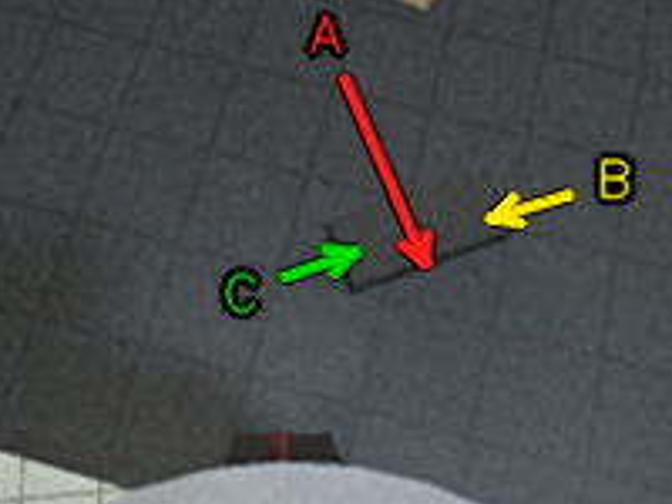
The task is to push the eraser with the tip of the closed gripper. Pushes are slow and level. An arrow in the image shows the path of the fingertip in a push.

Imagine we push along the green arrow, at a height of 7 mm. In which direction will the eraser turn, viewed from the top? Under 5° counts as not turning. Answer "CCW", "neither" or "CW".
neither
